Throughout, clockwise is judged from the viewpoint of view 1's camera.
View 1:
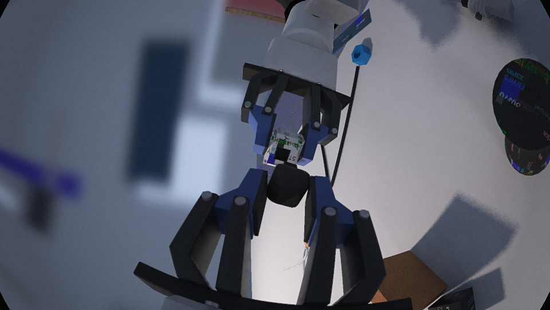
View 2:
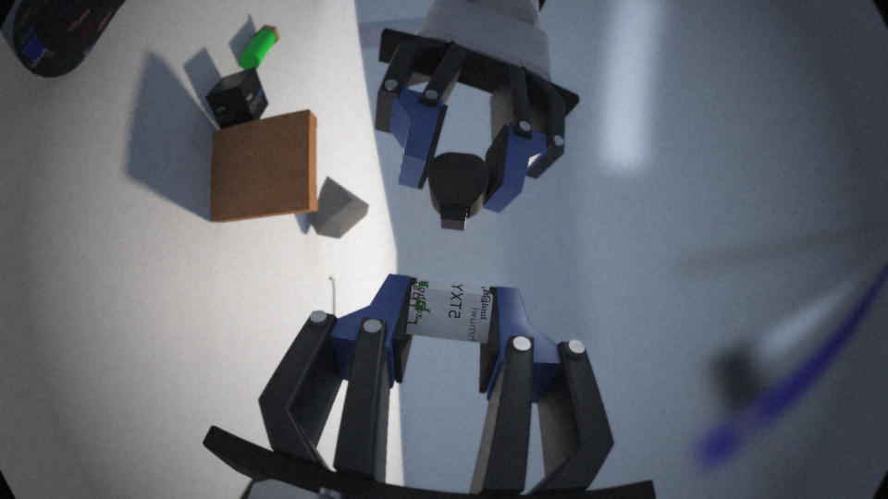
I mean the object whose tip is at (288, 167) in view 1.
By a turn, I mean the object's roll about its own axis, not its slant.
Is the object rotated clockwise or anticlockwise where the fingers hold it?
Clockwise
